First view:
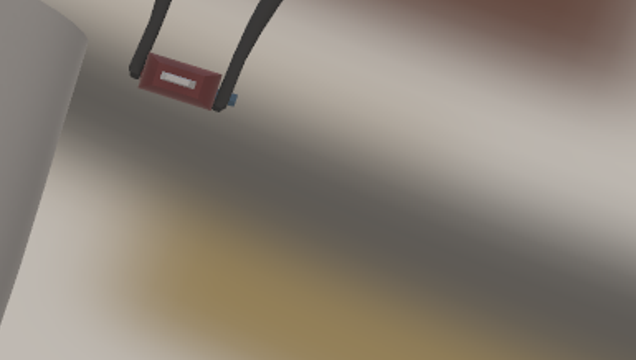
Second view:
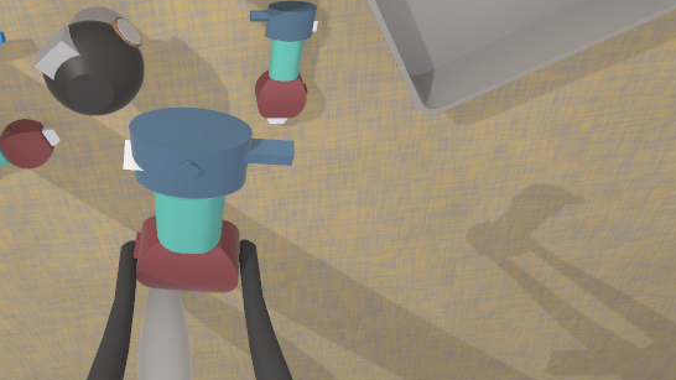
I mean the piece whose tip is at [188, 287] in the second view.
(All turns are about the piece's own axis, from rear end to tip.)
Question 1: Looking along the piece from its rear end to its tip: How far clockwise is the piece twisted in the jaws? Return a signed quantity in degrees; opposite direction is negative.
5
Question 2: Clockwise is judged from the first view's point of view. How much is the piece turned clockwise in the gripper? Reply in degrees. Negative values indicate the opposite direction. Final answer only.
-5
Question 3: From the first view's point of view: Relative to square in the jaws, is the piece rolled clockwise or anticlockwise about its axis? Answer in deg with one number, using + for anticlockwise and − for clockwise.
5
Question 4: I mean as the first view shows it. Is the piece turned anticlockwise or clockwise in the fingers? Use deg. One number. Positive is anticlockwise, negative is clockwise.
5
